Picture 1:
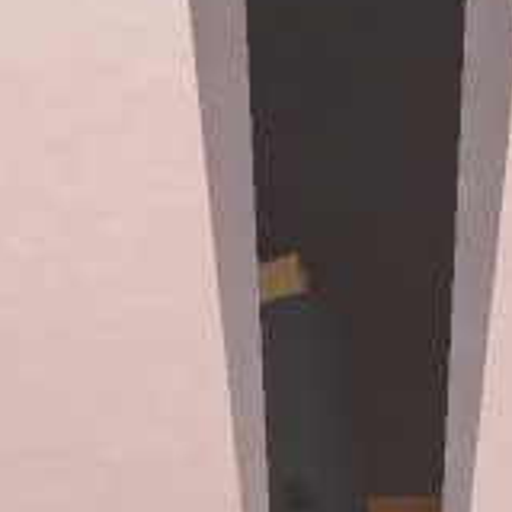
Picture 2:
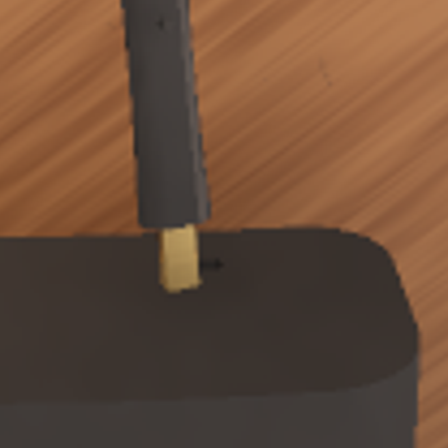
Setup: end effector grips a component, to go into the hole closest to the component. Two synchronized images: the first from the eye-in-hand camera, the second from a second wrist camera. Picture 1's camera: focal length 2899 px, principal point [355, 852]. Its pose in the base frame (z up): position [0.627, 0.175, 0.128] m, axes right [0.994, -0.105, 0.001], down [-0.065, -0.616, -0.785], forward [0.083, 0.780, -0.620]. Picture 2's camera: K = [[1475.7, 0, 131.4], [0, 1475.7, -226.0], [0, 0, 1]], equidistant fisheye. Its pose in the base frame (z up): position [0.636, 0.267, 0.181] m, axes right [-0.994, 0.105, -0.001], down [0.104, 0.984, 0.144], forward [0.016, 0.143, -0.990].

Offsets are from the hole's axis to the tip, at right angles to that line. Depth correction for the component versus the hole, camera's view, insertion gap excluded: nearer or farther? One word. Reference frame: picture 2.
farther

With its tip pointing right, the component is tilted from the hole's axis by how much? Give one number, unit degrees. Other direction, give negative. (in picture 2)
3.1

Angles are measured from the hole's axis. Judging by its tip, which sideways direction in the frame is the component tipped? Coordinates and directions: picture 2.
Right

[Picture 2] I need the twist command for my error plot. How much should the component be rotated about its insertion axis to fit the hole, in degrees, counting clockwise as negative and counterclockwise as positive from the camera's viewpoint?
-17.0°

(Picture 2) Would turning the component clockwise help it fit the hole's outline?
Yes.

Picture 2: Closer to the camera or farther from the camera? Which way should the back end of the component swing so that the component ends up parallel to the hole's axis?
closer

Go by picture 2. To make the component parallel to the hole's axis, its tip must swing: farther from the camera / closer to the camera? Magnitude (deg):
farther, 2.0°

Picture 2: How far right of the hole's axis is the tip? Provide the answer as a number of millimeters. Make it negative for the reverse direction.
-2.3

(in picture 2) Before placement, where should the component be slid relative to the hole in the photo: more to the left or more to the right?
It should be slid more to the right.

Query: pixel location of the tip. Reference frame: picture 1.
[274, 272]

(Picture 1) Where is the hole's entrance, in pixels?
[237, 388]

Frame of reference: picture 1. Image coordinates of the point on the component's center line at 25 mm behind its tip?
[305, 490]

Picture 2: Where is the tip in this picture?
[181, 285]

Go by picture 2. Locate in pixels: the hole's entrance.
[202, 264]

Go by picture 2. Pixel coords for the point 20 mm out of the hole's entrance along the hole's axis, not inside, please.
[197, 98]

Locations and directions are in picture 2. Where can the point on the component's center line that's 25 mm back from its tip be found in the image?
[160, 60]

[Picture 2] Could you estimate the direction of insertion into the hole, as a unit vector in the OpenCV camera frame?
[0.04, 0.99, 0.14]

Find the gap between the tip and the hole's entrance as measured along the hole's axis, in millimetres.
2.6 mm

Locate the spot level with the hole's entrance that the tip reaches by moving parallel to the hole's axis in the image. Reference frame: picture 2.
[181, 307]

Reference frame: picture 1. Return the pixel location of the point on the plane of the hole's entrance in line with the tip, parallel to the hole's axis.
[273, 253]

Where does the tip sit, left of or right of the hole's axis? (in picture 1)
right

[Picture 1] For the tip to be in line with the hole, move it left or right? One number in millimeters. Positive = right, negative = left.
-2.6
